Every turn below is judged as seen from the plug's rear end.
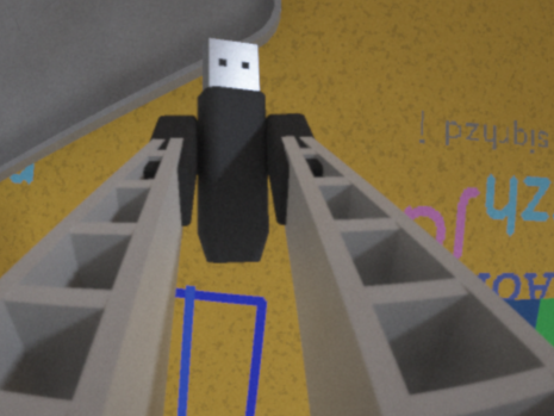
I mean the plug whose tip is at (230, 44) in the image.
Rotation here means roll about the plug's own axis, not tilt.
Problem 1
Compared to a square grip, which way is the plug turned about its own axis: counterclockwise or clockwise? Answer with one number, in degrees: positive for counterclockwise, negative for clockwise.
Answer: -20
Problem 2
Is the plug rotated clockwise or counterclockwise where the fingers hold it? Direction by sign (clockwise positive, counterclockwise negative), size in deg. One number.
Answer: +20
